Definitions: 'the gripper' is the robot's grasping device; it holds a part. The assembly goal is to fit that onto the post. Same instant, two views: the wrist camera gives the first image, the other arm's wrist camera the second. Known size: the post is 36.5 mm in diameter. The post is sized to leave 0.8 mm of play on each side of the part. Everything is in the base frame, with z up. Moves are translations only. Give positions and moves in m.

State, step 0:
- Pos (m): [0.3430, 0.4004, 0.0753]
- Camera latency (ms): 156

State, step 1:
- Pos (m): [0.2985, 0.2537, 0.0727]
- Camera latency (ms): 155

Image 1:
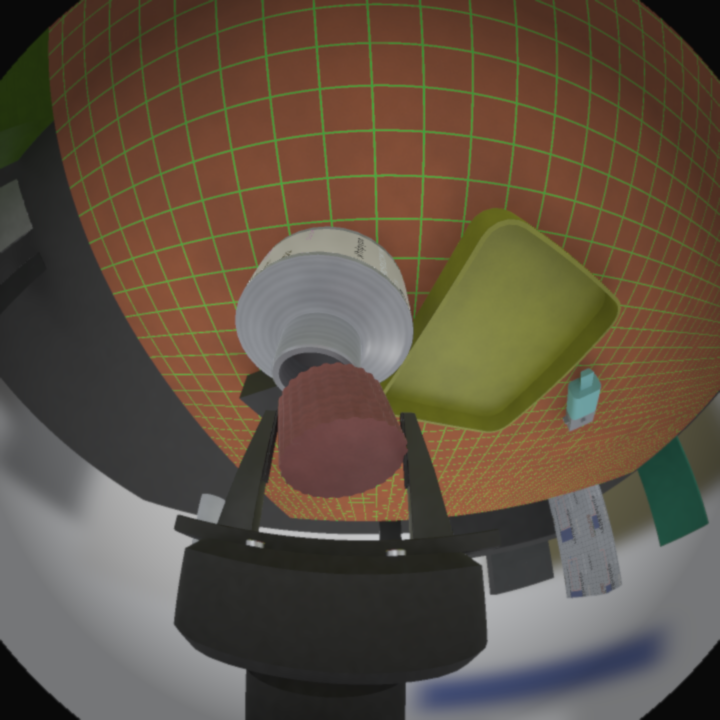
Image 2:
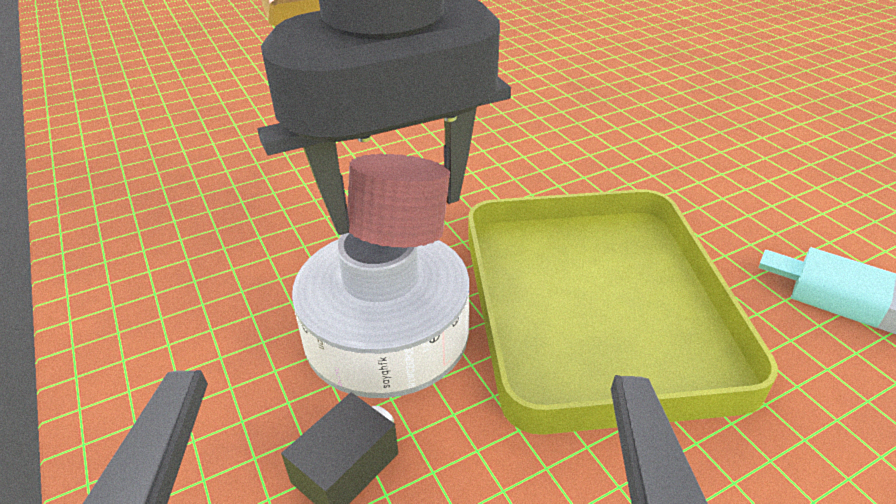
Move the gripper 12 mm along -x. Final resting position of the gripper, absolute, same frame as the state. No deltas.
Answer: [0.2865, 0.2537, 0.0727]
